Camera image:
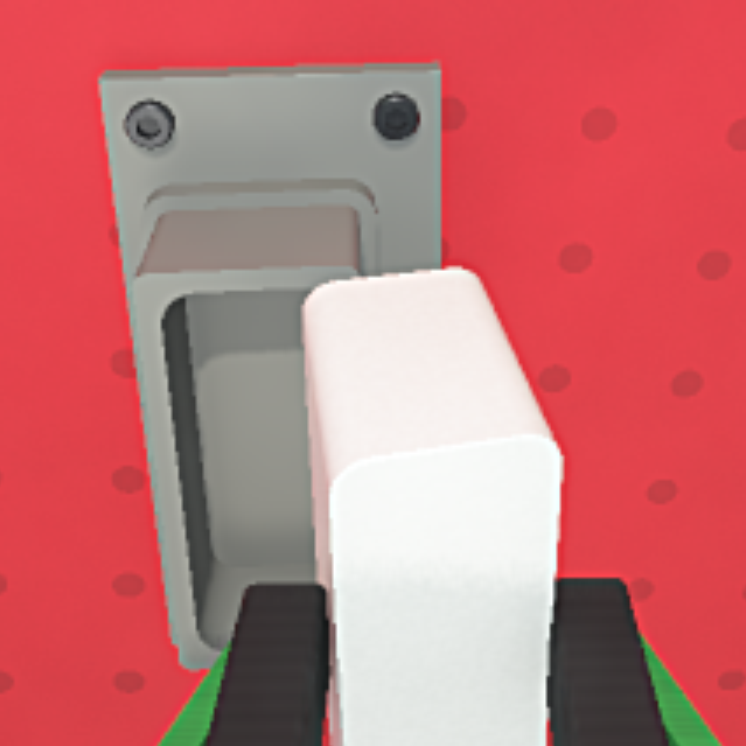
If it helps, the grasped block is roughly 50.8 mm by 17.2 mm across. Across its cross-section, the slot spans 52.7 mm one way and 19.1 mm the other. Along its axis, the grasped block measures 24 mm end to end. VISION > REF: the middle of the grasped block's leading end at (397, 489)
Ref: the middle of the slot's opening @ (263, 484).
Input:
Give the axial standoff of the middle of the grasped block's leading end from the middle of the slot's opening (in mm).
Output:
14.2 mm
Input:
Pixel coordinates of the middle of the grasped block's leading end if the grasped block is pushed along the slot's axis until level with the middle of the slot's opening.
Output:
(392, 400)
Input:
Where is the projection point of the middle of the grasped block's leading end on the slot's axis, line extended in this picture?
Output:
(251, 581)
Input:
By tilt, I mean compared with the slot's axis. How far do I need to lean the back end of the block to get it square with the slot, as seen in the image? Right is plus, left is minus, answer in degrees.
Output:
-7.3°
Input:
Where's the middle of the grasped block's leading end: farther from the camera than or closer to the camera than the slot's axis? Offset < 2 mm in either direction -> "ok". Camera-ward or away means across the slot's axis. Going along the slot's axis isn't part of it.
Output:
Closer
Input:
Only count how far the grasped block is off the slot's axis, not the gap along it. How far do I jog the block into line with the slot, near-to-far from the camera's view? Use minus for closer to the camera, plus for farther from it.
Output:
+11.9 mm
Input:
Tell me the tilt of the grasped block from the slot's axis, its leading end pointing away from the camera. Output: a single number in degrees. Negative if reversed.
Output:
-0.1
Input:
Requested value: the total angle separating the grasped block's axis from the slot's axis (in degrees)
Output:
7.3°
